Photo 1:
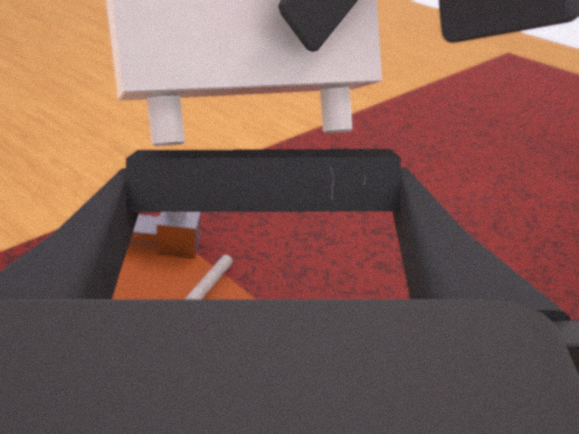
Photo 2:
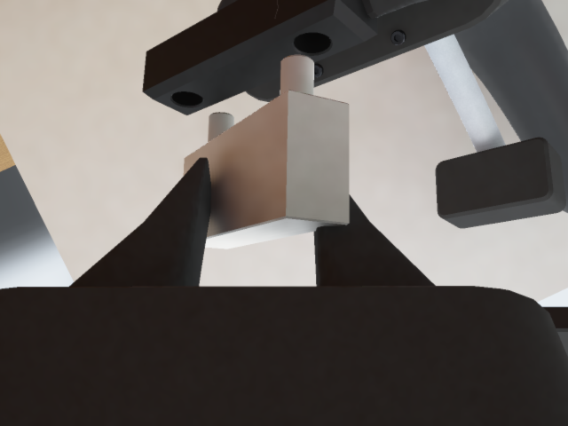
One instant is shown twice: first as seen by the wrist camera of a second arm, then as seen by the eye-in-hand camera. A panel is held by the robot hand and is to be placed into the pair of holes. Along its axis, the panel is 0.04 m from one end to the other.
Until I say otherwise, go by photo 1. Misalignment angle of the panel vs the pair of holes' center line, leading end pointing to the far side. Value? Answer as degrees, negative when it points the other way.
5

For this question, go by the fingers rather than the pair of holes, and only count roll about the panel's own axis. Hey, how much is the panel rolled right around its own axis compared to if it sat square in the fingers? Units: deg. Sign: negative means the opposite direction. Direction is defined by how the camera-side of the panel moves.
-30

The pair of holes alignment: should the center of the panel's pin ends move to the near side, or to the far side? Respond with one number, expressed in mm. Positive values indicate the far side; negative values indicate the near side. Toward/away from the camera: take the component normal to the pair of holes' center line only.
4.7

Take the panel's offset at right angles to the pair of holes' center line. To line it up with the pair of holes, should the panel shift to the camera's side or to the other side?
the other side

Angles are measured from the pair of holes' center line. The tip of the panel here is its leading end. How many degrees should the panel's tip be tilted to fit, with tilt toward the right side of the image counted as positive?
-5°

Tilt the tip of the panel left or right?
Left

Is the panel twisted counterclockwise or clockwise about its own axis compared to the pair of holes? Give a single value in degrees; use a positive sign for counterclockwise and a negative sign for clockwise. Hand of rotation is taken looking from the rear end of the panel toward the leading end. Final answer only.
21

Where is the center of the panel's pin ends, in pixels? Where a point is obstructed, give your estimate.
(257, 138)

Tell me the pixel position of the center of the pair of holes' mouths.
(259, 151)

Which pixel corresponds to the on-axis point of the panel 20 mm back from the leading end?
(250, 59)

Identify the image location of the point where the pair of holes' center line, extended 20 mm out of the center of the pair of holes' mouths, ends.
(259, 76)

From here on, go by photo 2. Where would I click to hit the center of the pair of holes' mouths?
(243, 74)

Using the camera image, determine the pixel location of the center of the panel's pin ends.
(254, 91)

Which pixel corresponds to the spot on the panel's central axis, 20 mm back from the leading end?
(252, 162)

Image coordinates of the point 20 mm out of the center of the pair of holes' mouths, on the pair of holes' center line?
(240, 143)

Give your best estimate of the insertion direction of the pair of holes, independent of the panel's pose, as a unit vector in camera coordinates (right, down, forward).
[0.02, -0.96, 0.28]

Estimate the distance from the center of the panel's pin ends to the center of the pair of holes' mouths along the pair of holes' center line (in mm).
3.0 mm

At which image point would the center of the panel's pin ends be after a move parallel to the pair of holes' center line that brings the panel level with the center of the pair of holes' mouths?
(255, 82)

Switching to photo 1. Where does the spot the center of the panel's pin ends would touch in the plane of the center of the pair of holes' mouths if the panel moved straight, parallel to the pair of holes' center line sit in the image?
(257, 150)
